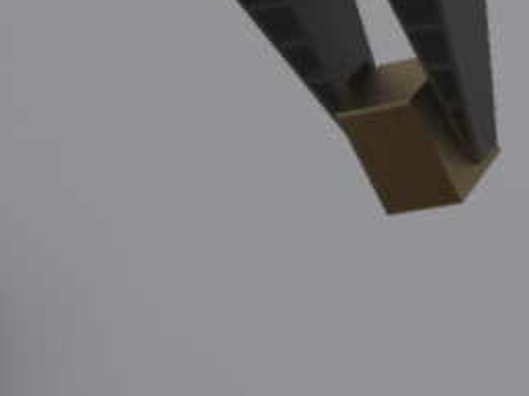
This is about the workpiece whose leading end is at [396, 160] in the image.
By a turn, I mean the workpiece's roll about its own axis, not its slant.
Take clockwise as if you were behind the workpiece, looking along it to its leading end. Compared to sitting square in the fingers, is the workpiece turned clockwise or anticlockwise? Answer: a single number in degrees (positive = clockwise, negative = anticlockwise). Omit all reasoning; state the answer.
5

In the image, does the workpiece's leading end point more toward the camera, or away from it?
toward

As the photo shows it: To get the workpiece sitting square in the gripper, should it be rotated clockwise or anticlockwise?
clockwise
